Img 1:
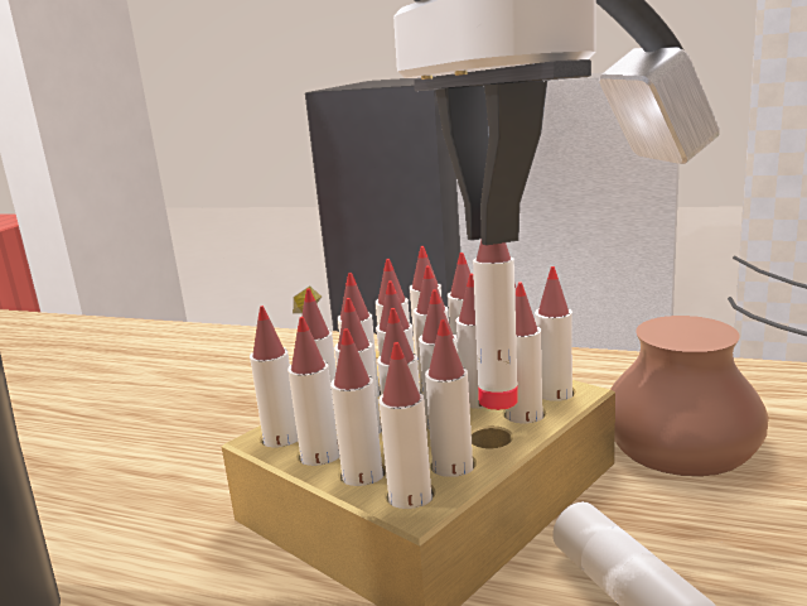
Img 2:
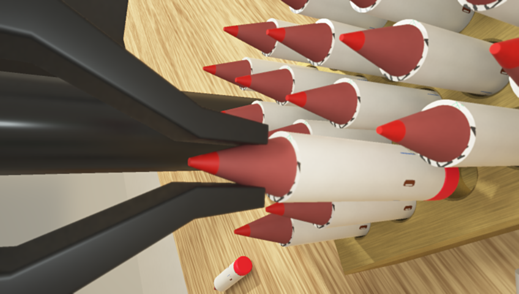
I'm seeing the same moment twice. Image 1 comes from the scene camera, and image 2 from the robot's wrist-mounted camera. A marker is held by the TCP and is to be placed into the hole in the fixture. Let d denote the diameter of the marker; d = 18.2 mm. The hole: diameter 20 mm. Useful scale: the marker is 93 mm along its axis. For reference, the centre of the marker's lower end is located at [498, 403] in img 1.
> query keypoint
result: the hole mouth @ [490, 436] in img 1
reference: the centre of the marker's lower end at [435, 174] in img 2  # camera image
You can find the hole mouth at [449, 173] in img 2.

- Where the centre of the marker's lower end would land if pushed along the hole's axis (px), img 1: [499, 434]
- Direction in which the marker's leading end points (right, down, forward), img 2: [0.85, 0.07, 0.53]

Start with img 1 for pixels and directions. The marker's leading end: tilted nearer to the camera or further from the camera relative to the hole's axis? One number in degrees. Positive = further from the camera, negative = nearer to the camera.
-4
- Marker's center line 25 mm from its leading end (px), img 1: [496, 352]
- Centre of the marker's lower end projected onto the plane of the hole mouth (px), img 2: [462, 173]

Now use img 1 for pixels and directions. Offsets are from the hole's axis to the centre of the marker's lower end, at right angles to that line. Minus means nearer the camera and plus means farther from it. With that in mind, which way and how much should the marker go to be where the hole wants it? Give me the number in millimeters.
-2 mm

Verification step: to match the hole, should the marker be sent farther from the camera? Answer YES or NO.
NO
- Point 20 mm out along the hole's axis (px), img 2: [417, 174]
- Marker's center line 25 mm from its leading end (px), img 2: [390, 172]
